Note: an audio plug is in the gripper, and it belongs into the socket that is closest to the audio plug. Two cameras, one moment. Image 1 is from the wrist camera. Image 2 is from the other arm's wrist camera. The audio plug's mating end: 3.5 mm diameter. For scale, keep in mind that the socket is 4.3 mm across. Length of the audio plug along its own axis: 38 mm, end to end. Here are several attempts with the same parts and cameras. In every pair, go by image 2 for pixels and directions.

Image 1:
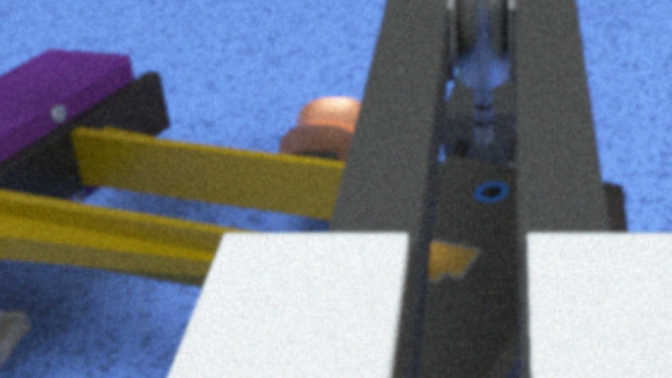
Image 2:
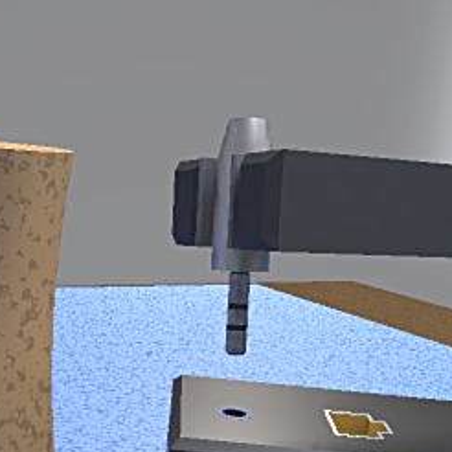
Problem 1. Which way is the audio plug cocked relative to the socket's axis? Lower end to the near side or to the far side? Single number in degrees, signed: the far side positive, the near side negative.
-6.5
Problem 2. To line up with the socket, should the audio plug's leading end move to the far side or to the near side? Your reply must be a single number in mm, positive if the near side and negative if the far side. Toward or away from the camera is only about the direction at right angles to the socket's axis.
-1
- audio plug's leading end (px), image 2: (235, 354)

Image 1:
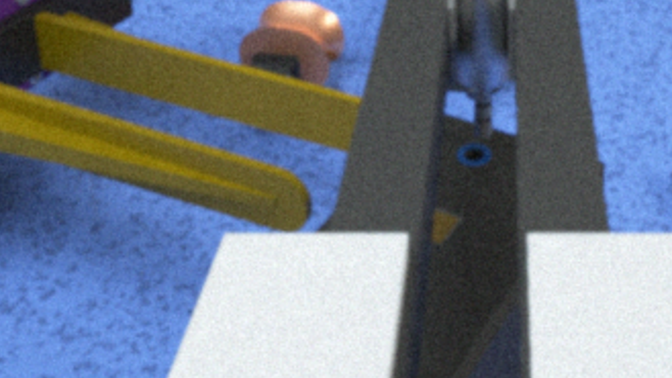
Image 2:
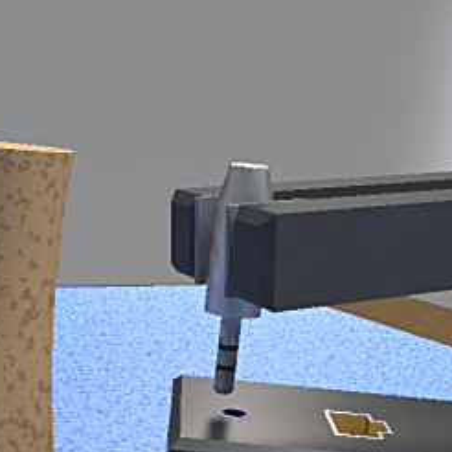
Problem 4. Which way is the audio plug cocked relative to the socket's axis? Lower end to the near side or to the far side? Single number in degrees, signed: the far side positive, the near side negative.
0.0
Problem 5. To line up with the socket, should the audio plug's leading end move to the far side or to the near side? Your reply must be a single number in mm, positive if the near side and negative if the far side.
1
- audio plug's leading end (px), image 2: (222, 392)

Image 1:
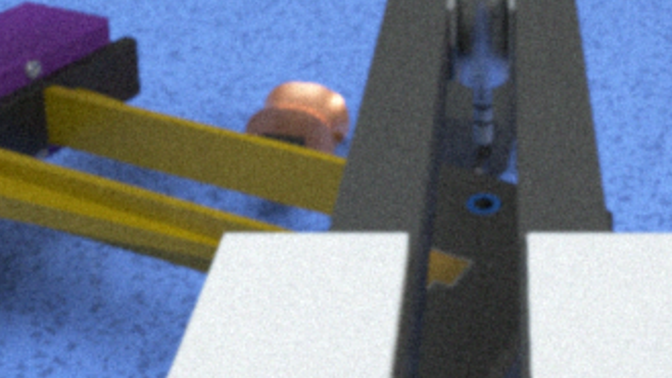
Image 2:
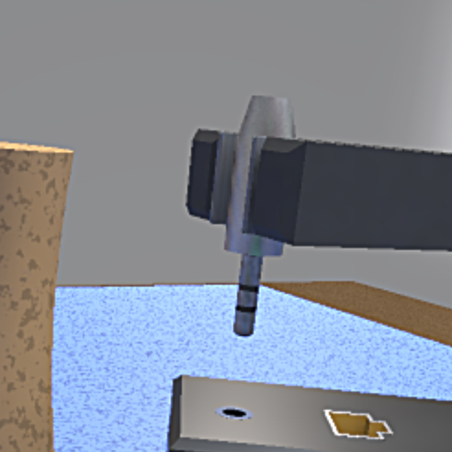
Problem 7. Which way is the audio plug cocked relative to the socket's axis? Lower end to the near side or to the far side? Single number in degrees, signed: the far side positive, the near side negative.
0.0
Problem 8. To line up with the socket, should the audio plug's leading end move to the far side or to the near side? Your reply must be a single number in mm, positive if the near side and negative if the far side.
0
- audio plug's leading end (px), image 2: (242, 335)
